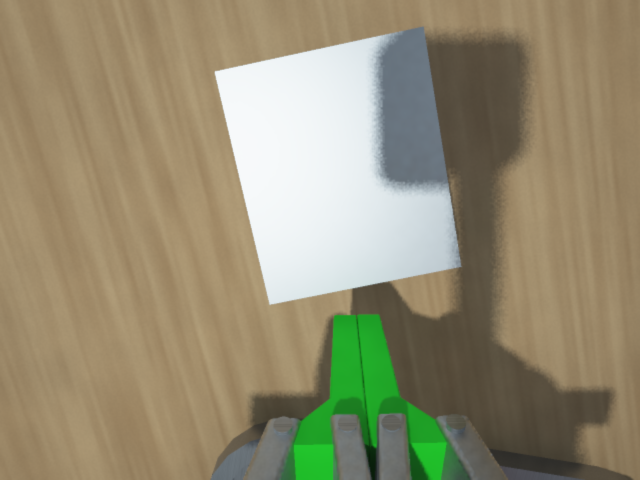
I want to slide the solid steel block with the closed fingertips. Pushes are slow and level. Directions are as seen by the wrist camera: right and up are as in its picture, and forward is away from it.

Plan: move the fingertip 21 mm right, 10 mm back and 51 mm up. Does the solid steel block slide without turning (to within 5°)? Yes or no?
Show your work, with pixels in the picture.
The push goes from (356, 339) to (429, 175).
In the picture, it goes mostly up.
The center of mass is at (340, 168).
The push's line passes right of the center of mass.
Pushing up, right of the center of mass, turns it counterclockwise.
Answer: No
